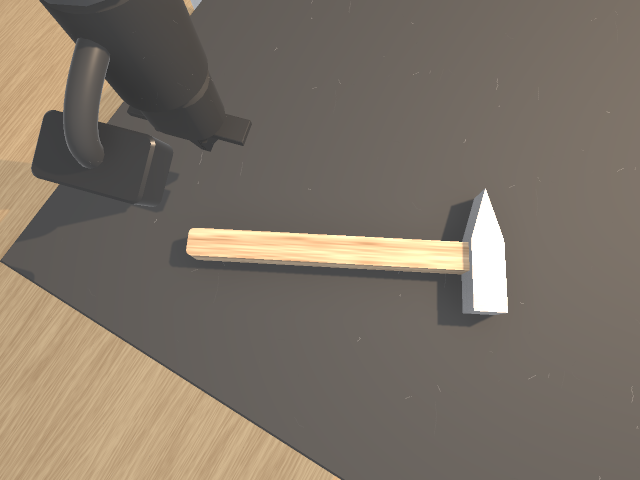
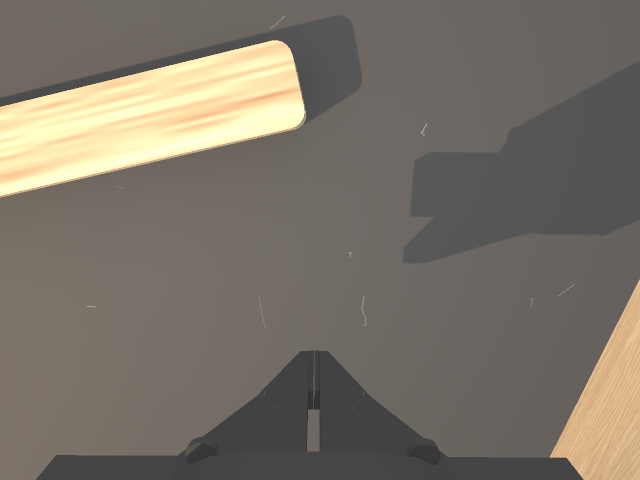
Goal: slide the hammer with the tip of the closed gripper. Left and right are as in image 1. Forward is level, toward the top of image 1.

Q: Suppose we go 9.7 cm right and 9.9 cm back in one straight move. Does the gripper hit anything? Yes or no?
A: No
